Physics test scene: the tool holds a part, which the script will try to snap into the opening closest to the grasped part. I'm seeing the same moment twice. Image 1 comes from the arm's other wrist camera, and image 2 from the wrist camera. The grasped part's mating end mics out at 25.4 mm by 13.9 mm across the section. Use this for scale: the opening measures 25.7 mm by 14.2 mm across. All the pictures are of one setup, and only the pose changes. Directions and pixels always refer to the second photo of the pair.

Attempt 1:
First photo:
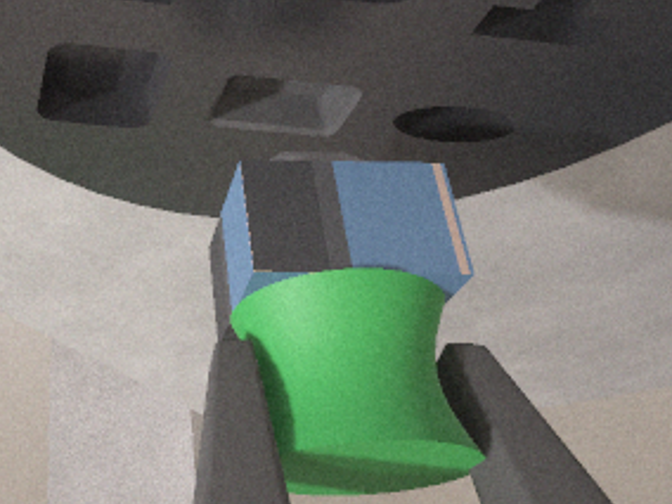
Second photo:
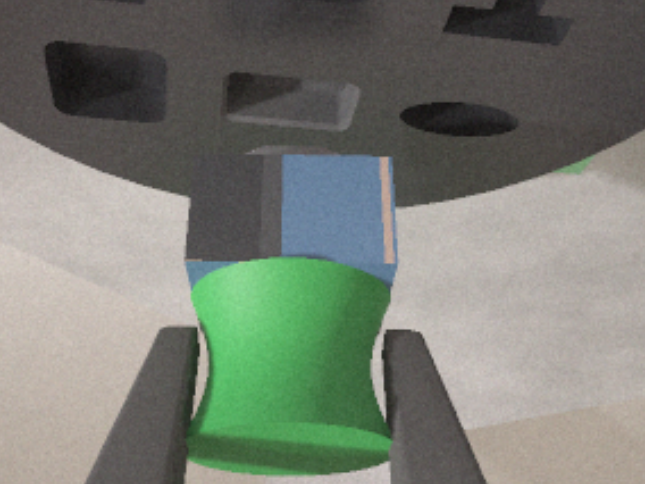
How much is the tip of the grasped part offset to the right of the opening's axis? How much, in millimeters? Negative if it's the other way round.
1
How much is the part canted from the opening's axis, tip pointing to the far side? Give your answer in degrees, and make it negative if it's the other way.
0
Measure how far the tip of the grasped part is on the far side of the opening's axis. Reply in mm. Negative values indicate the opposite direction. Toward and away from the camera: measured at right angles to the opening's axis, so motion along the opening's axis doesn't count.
-6
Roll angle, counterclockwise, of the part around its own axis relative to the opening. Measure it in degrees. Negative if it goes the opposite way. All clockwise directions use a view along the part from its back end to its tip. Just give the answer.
7
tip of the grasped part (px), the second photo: (293, 156)
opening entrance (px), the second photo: (289, 102)
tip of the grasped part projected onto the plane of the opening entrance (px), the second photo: (294, 85)

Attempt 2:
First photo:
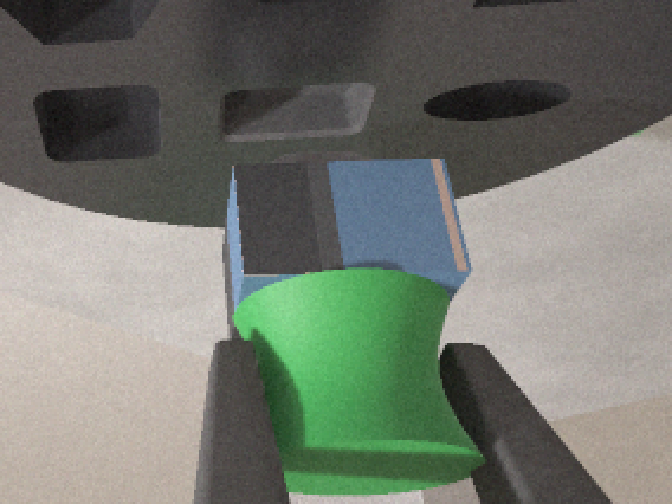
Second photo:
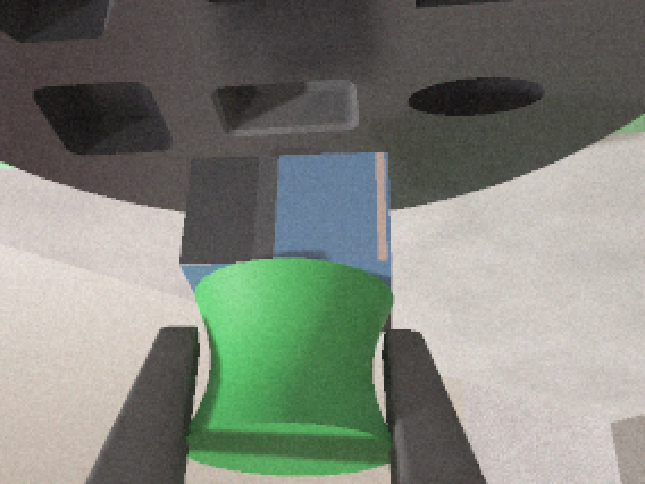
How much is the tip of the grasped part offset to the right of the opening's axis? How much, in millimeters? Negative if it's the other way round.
3
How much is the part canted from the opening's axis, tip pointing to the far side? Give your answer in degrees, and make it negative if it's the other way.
0
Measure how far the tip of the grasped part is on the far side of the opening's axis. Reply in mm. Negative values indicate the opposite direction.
0
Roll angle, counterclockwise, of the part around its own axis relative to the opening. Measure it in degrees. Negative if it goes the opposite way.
-1
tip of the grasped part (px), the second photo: (299, 156)
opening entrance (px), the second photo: (286, 109)
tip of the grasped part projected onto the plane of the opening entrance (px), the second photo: (300, 110)
